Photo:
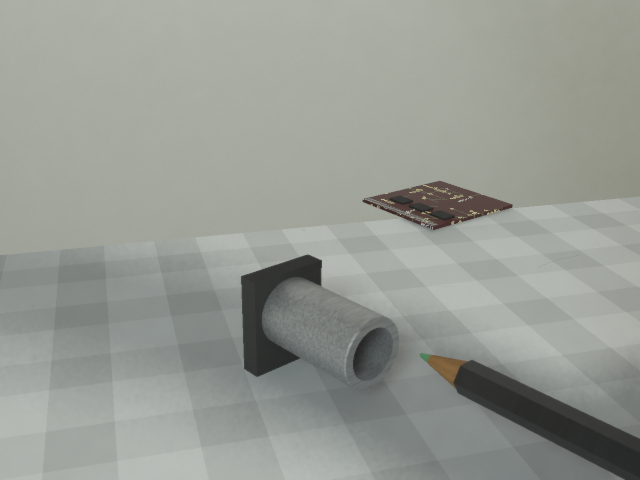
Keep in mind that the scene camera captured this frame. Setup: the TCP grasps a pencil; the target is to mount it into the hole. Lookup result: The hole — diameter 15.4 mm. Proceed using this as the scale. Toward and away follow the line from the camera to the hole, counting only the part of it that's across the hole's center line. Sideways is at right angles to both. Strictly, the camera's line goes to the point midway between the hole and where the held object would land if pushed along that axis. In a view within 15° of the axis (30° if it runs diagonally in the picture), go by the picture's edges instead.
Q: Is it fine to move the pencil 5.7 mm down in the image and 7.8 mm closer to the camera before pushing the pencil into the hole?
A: Yes. It's already straight, so go ahead.
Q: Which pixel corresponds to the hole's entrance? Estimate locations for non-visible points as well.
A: (373, 354)
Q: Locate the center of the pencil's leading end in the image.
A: (420, 354)
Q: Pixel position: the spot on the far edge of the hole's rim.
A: (388, 361)
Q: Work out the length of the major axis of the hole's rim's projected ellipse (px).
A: 57
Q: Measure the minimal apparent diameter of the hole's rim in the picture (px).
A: 34
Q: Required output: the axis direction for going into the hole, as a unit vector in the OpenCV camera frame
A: [-0.67, -0.27, 0.69]
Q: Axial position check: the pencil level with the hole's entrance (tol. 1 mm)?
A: No
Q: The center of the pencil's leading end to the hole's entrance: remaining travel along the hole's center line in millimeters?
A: 8.4 mm
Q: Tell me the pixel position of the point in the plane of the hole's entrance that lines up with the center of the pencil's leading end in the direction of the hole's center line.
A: (397, 343)
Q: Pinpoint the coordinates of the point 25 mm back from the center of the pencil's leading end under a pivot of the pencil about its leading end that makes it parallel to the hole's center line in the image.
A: (496, 392)
